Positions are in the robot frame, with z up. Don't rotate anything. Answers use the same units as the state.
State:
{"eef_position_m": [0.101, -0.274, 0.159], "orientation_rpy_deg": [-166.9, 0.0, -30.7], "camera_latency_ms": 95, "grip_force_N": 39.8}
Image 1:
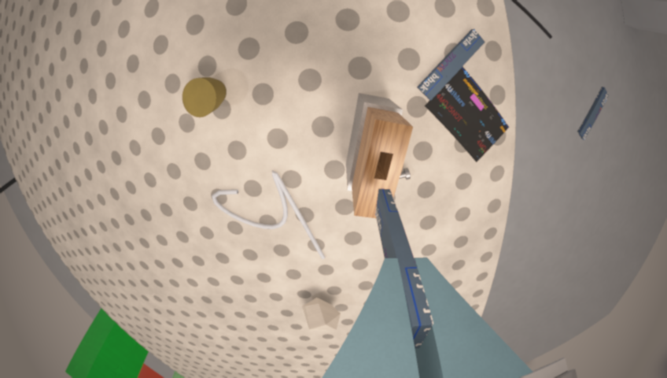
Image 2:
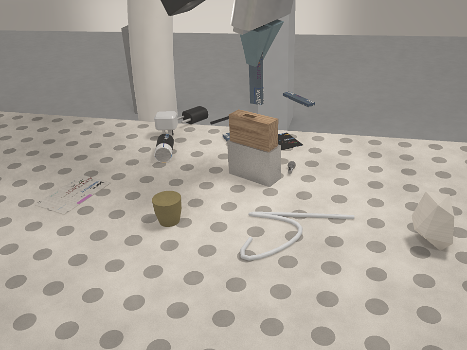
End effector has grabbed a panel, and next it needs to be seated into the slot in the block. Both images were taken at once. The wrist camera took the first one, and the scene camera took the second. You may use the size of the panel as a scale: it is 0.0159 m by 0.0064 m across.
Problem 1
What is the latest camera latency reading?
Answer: 95 ms

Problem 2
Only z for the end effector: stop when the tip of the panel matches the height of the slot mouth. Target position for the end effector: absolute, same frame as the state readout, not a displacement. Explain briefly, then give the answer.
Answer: Now at [0.101, -0.274, 0.159]
Move by [0.000, 0.000, -0.020]
x: 0.101 + 0.000 = 0.101
y: -0.274 + 0.000 = -0.274
z: 0.159 - 0.020 = 0.139
=> [0.101, -0.274, 0.139]

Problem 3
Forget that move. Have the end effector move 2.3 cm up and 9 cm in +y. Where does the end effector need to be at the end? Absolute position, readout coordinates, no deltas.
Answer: [0.101, -0.184, 0.182]
